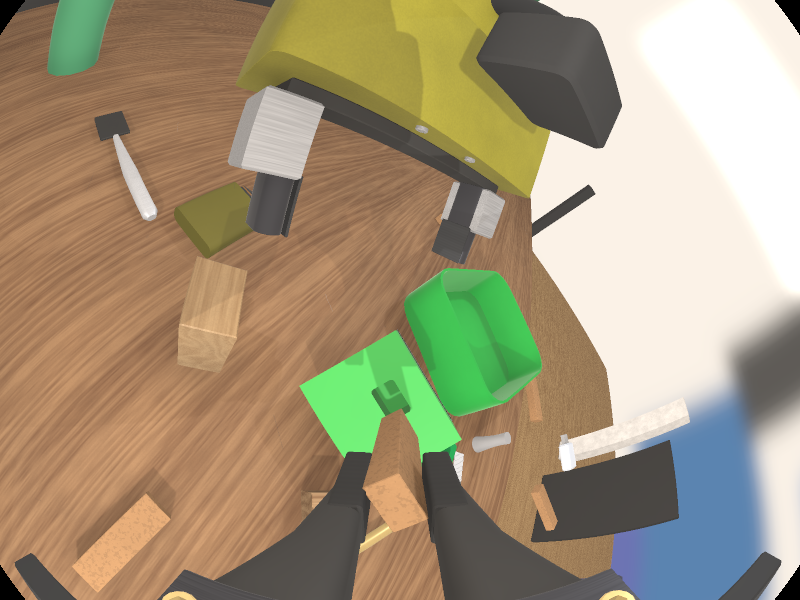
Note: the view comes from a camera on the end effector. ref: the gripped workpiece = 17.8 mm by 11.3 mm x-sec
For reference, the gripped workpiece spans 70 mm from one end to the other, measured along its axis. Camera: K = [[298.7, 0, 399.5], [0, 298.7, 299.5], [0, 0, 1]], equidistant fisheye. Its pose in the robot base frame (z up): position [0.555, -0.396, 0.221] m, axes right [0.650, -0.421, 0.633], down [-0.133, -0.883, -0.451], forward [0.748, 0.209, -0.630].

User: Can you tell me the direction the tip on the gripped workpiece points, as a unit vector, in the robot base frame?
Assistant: [0.74, 0.11, -0.66]
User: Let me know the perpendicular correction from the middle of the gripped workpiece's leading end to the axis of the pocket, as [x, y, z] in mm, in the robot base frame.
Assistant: [-1.2, 10.8, 0.4]
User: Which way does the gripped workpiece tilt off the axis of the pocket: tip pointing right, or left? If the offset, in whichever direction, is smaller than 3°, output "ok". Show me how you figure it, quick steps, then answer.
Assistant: Tip at (399, 428)
50 mm back along its center line: (397, 473)
If it were straight, that would be at (397, 473)
The difference has a component of 0.0 px left
At about 3.01 px/mm, that's 0.0 / 3.01 = 0.0 mm
Its back end leans asin(0.0 / 50) = 0° that way
So: ok
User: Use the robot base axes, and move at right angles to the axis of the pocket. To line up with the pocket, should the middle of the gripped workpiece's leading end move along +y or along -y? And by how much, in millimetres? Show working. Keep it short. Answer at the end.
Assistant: Move right ≈ -5.1 mm, along [0.64, -0.42, 0.64]
Move toward the bottom of the picture ≈ -9.6 mm, along [-0.21, -0.90, -0.38]
y: -5.1 × -0.42 + -9.6 × -0.9 = 10.8 mm
So: 10.8 mm +y
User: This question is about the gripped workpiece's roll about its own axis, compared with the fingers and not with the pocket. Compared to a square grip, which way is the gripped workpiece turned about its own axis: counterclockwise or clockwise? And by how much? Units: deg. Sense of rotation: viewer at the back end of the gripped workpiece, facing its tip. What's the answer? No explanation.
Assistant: 28° counterclockwise
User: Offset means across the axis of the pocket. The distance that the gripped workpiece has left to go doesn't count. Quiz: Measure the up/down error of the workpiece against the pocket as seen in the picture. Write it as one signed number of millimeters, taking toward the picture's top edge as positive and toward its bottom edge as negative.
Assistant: -9.6 mm
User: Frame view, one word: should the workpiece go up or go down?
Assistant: up
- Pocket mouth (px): (391, 400)
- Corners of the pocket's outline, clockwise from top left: (369, 391), (392, 378), (412, 410), (389, 422)
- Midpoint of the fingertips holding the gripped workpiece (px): (397, 469)
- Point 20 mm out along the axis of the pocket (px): (389, 410)
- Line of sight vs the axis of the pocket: 14°
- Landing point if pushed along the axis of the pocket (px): (400, 417)
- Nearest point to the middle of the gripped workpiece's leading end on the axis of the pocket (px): (389, 409)
